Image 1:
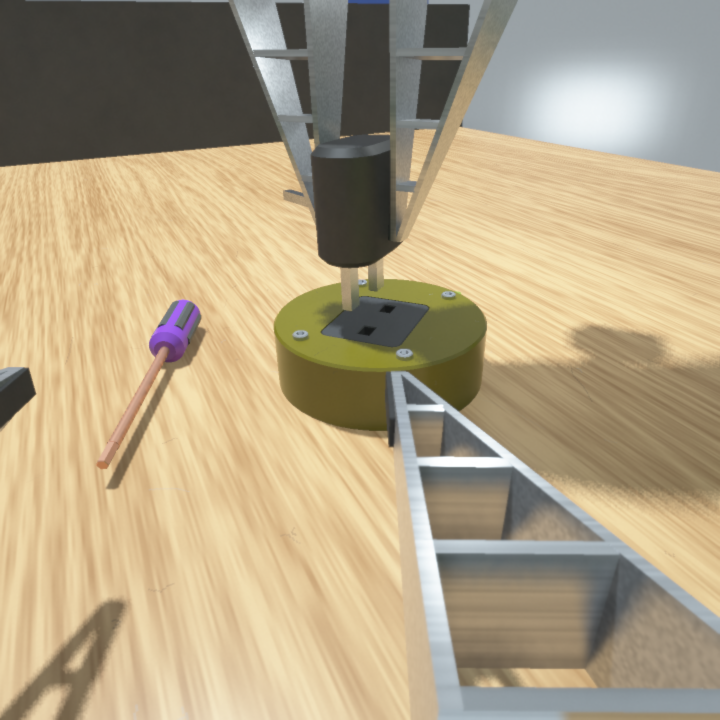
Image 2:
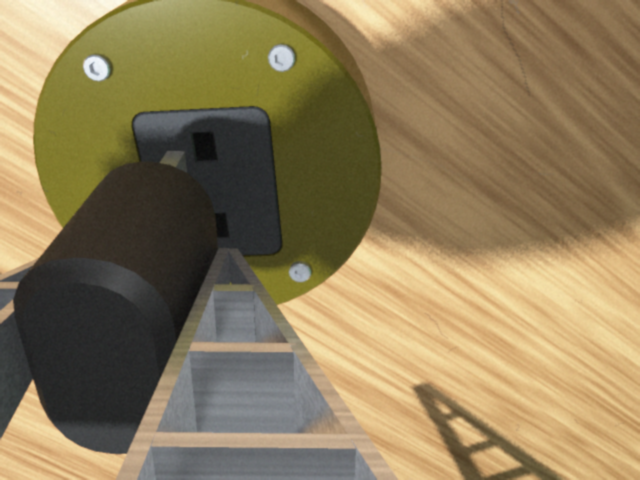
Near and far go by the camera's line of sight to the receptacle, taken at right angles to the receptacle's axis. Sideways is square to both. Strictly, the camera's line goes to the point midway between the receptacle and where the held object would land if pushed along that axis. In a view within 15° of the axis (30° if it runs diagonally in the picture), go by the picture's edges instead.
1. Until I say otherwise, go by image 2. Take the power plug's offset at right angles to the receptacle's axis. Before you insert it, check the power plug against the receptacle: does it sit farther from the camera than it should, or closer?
Farther
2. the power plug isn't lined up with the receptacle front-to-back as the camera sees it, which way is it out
back, away from the camera
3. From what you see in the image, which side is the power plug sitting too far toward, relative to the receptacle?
The left
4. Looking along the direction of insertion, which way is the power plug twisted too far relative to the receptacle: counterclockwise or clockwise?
clockwise
